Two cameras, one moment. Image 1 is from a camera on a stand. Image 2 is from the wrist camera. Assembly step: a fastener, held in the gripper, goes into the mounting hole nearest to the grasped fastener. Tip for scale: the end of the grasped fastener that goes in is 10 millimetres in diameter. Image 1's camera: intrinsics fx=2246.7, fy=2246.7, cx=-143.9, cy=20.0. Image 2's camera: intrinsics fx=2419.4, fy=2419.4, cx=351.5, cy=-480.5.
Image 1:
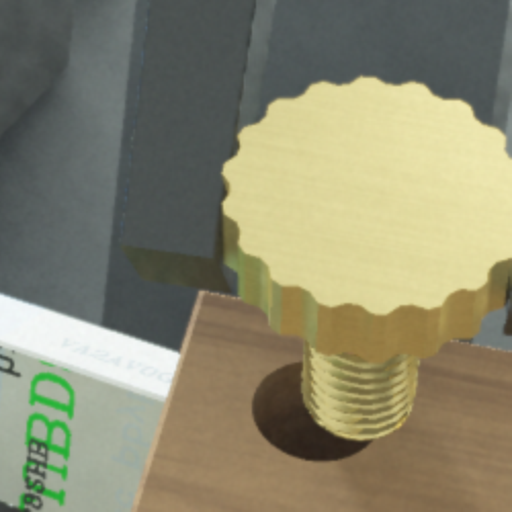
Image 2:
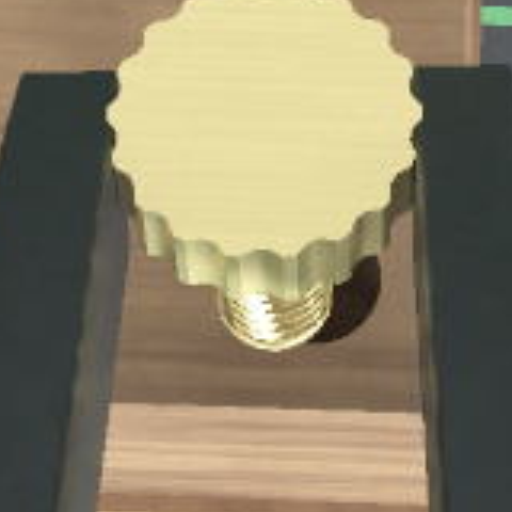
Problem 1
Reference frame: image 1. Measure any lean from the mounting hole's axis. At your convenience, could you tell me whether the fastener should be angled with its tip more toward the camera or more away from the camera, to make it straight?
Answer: Toward
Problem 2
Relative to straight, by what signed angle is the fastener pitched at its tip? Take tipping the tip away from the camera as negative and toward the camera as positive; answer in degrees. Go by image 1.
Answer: -6.0°
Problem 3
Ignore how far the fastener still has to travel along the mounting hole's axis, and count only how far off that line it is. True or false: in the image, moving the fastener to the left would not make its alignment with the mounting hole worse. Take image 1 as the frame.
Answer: True
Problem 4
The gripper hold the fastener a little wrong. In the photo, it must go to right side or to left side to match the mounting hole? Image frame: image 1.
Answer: Left side
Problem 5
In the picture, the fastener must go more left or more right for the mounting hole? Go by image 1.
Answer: More left
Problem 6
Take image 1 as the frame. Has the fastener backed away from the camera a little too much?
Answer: Yes
